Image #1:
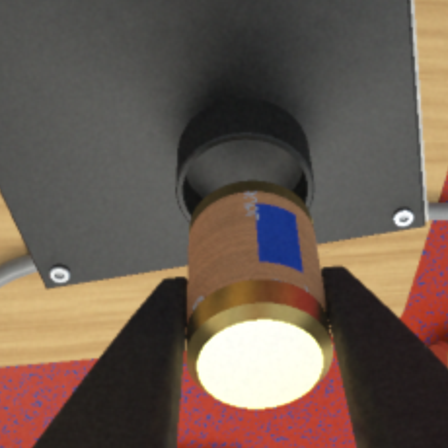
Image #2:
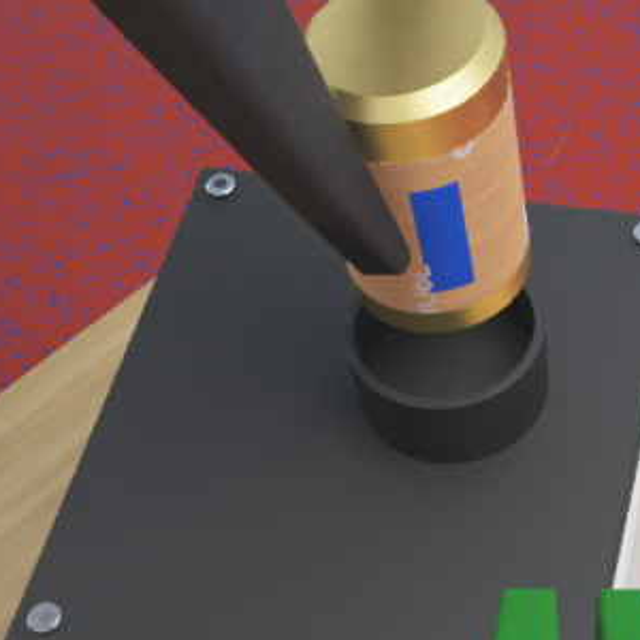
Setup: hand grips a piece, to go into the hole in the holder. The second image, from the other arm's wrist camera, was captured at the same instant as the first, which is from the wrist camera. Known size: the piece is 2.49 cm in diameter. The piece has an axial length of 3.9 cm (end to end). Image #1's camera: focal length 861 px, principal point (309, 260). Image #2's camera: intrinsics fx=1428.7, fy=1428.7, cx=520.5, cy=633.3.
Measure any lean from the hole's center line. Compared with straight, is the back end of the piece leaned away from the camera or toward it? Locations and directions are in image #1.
Toward the camera

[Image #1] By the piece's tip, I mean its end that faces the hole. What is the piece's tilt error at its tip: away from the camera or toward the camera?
The tip is off by 2° away from the camera.

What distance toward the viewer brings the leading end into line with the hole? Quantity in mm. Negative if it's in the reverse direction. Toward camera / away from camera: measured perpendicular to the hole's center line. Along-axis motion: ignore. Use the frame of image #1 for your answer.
0.7

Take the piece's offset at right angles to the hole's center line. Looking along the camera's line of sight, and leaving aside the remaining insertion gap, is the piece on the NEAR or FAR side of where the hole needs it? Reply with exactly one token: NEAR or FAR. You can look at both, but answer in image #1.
FAR

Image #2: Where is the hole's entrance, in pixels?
(444, 325)

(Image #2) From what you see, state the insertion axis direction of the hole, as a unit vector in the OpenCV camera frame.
[0.06, 0.47, 0.88]

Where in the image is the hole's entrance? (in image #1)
(245, 192)

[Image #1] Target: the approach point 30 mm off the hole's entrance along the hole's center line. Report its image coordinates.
(250, 289)

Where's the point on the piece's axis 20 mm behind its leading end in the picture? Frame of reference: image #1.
(255, 291)

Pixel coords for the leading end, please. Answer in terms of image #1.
(251, 226)

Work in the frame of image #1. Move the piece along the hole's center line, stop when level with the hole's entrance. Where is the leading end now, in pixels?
(249, 195)

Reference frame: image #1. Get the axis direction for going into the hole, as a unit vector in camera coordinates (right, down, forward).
[-0.09, -0.66, 0.75]

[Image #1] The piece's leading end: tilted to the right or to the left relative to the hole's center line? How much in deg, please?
0 degrees

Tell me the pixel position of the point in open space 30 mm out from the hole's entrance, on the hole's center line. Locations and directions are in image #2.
(418, 169)

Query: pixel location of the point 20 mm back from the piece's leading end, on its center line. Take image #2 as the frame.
(420, 162)

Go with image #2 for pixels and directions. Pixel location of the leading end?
(442, 272)

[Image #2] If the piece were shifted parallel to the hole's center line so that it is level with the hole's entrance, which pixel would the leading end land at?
(450, 322)

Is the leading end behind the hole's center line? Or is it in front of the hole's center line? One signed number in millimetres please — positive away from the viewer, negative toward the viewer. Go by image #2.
0.3
